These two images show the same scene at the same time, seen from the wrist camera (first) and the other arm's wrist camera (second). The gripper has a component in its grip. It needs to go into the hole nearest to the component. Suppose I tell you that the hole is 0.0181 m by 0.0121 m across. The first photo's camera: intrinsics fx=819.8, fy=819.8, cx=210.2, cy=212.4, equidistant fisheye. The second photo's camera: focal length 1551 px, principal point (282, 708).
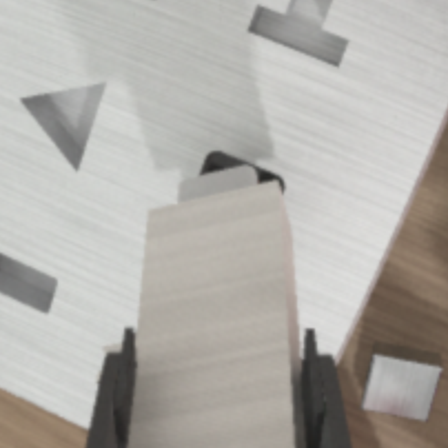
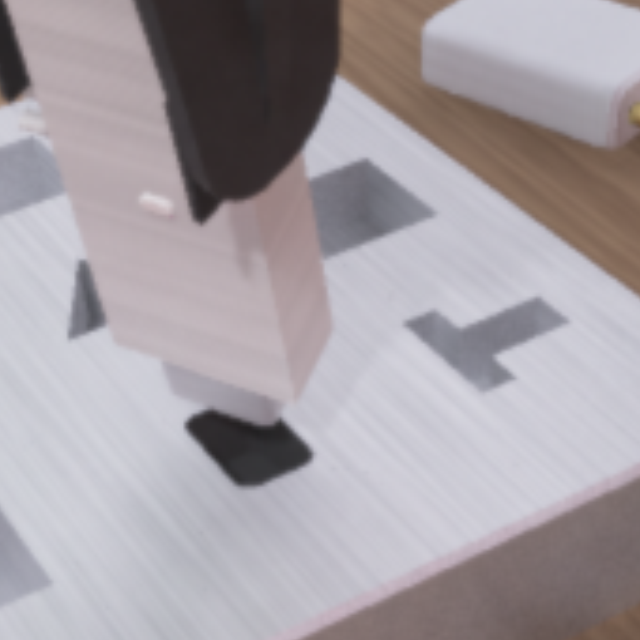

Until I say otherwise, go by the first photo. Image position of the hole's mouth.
(239, 188)
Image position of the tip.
(220, 192)
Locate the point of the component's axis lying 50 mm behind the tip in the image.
(219, 360)
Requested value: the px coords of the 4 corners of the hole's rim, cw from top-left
(209, 146), (289, 179), (268, 230), (190, 198)
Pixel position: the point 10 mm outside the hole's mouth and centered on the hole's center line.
(230, 199)
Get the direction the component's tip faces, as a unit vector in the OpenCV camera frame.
[0.01, -0.53, 0.85]
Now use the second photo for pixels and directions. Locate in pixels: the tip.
(234, 381)
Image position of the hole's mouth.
(248, 439)
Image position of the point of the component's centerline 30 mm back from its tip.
(200, 241)
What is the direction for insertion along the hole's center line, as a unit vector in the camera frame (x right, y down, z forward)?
[0.06, 0.65, 0.76]
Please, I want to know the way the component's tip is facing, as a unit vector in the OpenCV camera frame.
[0.10, 0.34, 0.94]
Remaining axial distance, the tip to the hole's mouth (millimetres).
8.1 mm
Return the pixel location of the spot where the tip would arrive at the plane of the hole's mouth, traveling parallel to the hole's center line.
(239, 429)
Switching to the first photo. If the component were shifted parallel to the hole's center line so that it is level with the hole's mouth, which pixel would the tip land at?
(228, 184)
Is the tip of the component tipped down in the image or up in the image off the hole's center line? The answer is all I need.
Up
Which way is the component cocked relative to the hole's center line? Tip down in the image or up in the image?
Up
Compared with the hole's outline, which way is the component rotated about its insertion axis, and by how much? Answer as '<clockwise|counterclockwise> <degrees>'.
counterclockwise 34
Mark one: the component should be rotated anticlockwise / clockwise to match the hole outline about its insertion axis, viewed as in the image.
clockwise
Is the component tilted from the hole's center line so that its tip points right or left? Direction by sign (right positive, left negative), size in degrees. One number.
-11
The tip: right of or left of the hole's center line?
Left
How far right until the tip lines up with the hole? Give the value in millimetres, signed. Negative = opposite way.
2.3
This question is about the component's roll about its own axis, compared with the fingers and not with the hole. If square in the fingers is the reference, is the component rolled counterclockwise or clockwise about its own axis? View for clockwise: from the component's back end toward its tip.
Counterclockwise
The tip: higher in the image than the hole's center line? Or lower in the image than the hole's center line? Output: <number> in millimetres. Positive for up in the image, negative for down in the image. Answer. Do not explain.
0.9
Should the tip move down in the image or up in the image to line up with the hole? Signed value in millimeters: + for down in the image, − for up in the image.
0.9
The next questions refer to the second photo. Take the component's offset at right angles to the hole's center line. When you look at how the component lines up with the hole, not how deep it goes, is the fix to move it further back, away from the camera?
No
